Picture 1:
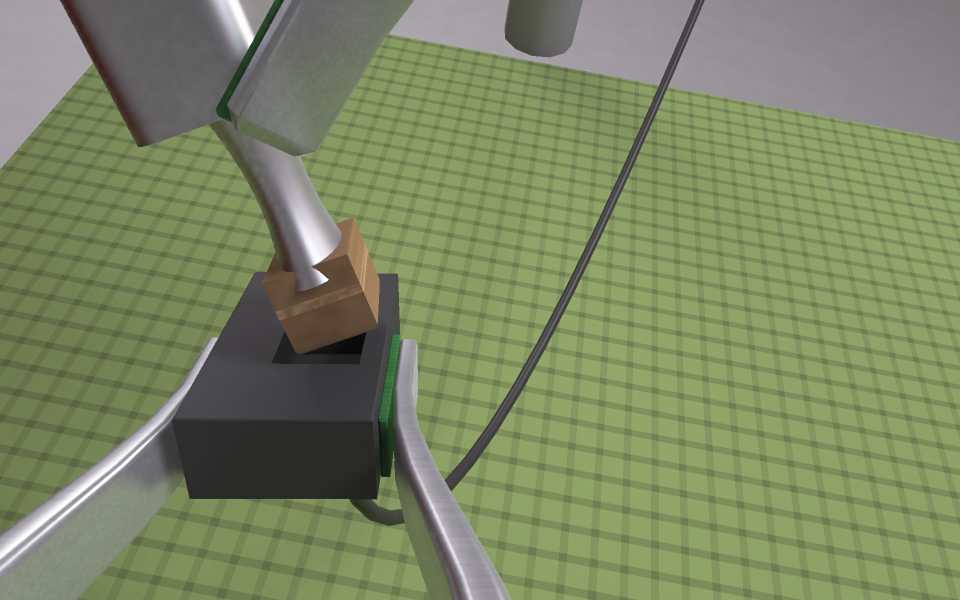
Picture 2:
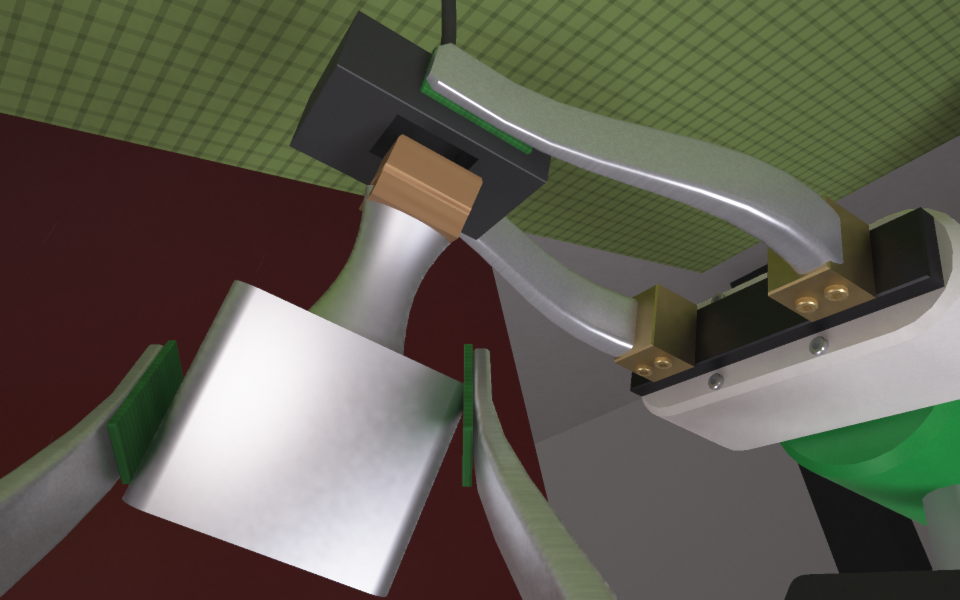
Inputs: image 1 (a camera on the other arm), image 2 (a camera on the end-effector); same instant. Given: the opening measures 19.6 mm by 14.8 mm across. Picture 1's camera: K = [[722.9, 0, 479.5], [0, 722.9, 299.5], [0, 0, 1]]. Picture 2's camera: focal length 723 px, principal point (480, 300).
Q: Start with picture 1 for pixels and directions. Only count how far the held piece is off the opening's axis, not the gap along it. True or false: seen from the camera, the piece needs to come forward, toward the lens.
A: False
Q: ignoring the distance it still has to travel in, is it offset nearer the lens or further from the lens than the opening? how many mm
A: nearer the lens, 2.4 mm
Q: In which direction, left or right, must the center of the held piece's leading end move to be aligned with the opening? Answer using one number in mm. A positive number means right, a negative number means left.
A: -3.3
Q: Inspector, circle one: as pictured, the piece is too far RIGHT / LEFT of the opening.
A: Right
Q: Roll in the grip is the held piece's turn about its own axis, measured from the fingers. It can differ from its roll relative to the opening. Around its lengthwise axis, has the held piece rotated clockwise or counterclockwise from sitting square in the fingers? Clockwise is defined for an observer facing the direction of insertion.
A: clockwise
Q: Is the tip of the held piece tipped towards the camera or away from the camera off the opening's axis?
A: towards
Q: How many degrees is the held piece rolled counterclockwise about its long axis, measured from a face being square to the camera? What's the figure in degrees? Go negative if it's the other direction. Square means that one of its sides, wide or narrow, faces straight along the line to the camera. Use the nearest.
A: -14
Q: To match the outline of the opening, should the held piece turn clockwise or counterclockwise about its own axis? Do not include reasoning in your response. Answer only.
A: clockwise
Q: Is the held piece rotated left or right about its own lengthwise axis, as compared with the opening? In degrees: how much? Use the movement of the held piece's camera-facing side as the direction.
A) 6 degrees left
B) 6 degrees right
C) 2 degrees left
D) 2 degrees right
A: B
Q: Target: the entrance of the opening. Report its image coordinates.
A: (324, 333)
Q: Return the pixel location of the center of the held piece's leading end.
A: (342, 317)
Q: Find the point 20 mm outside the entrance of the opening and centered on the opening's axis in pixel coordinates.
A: (315, 231)
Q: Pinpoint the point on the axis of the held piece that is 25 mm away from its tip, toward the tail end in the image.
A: (282, 186)
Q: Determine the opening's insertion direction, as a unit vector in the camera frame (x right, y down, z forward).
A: [-0.02, 0.88, 0.48]
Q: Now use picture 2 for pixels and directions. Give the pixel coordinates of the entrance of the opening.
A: (423, 155)
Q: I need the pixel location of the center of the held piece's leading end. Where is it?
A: (433, 165)
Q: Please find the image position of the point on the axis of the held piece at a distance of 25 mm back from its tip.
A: (384, 271)
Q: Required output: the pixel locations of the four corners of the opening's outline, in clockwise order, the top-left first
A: (397, 114), (478, 159), (445, 192), (368, 151)
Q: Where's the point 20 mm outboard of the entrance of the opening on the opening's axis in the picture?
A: (401, 229)
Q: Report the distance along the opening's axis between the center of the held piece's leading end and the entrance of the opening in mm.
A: 4.3 mm
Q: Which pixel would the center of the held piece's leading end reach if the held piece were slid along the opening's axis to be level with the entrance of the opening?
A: (437, 150)
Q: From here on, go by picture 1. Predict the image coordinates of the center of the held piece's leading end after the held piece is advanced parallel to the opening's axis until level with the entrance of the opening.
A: (344, 338)
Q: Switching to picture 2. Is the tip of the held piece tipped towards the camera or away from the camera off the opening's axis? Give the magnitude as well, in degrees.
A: 17 degrees towards
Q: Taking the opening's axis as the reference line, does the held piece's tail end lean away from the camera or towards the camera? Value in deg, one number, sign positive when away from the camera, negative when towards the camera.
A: 17
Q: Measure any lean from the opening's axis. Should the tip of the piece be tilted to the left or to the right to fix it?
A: The tip should be tilted to the left.
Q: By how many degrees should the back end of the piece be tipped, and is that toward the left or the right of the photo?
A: 9°, toward the right.
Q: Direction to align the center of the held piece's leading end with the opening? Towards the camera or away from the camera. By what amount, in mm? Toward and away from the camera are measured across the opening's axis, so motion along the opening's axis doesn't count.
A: 3.0 mm away
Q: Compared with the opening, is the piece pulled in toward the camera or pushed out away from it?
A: Pulled in
